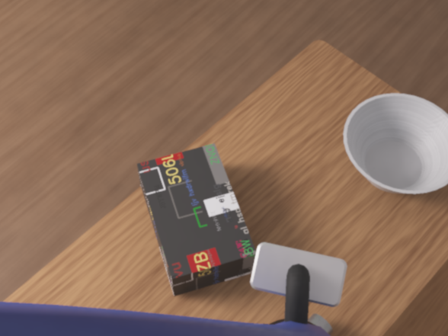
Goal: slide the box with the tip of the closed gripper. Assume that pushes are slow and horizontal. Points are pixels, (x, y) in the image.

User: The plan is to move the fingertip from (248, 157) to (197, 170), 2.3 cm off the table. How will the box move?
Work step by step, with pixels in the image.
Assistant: In the image, it goes mostly left.
The center of mass is at (194, 217).
The push's line passes above the center of mass.
Pushing left, above the center of mass, turns it counterclockwise.
Answer: It slides, and turns counterclockwise by about 25° (seen from above).
